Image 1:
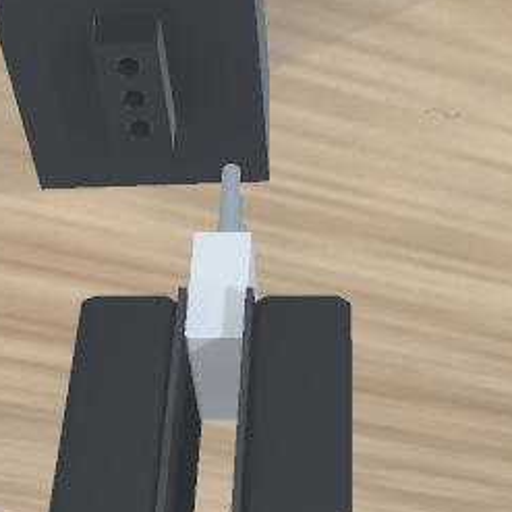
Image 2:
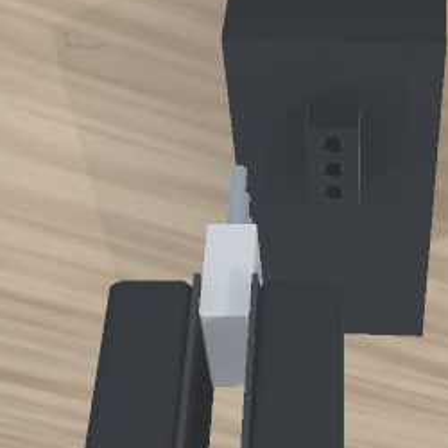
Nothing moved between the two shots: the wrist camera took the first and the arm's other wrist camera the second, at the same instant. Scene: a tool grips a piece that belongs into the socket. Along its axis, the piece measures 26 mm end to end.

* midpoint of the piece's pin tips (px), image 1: (235, 199)
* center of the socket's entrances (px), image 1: (134, 100)
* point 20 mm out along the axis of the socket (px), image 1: (123, 230)
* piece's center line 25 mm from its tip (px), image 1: (221, 376)
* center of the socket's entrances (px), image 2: (332, 171)
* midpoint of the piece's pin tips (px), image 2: (242, 195)
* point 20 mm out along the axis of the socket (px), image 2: (324, 280)
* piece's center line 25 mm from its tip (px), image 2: (230, 349)
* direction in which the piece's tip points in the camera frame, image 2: [0.00, -0.80, 0.60]
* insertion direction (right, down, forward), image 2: [0.05, -0.80, 0.60]
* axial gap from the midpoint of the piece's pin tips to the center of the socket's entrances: 11 mm
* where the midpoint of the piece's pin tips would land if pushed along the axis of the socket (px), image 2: (250, 139)
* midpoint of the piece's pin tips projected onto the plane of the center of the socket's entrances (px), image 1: (236, 133)
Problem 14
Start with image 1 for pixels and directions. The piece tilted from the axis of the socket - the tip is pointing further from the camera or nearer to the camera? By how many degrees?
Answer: 0 deg
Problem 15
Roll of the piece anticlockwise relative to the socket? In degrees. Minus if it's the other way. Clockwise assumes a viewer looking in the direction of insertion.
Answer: 0
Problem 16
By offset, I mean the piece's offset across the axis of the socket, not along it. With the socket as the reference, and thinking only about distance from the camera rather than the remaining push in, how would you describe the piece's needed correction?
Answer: Closer to the camera
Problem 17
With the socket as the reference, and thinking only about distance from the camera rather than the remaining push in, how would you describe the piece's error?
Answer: Further from the camera than the target
